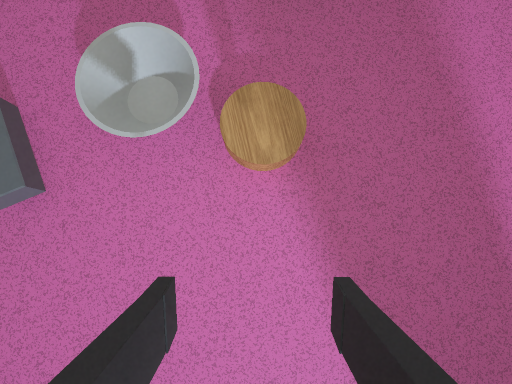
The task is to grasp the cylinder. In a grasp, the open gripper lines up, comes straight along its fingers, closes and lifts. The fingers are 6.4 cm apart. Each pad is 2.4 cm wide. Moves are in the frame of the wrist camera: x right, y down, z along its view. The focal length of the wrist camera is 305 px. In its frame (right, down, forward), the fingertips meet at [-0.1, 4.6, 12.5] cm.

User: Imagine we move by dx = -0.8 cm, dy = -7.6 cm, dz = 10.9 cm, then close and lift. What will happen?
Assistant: A finger hits the cylinder on the way in.

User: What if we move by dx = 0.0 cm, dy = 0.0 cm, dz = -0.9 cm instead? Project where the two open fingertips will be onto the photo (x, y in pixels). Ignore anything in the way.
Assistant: [170, 312] and [338, 312]

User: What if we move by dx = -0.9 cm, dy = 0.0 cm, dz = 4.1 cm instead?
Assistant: [180, 275] and [297, 276]
